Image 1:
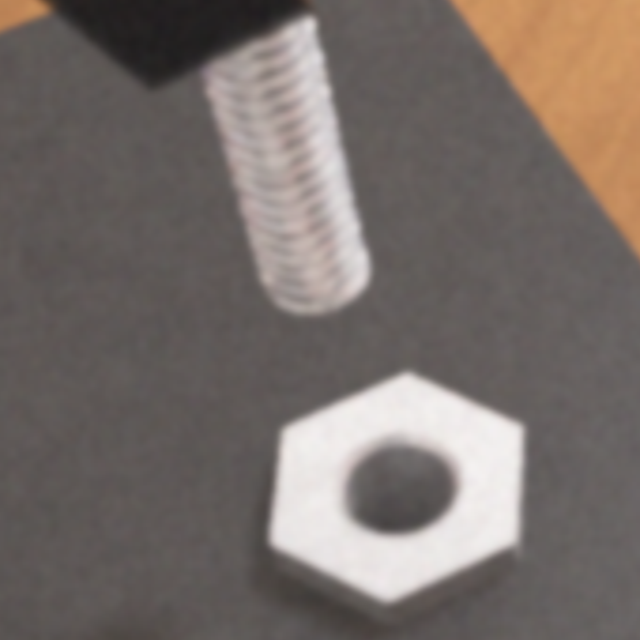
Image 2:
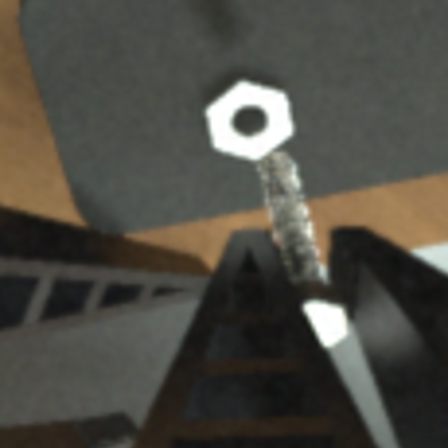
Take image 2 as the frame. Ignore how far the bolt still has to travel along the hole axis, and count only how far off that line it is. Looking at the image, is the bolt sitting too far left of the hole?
No

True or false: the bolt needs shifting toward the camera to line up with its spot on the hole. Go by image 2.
False

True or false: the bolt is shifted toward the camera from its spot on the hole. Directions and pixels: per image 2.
True
